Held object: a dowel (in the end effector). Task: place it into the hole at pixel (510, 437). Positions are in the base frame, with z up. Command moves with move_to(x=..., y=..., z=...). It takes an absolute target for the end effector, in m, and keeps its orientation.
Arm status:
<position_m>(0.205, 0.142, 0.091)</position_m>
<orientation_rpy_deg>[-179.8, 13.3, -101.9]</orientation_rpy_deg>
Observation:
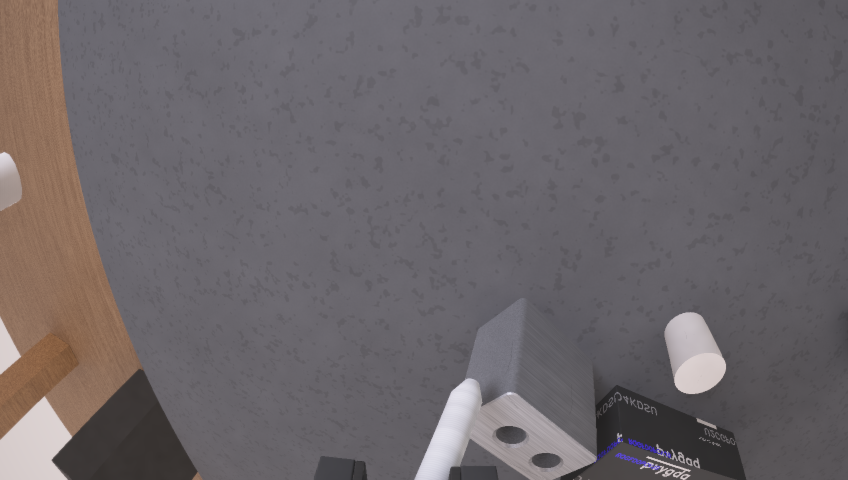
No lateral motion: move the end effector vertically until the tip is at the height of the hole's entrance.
move_to(x=0.205, y=0.142, z=0.090)
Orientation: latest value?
[-179.8, 13.3, -101.9]
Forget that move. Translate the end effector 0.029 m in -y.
move_to(x=0.205, y=0.113, z=0.091)
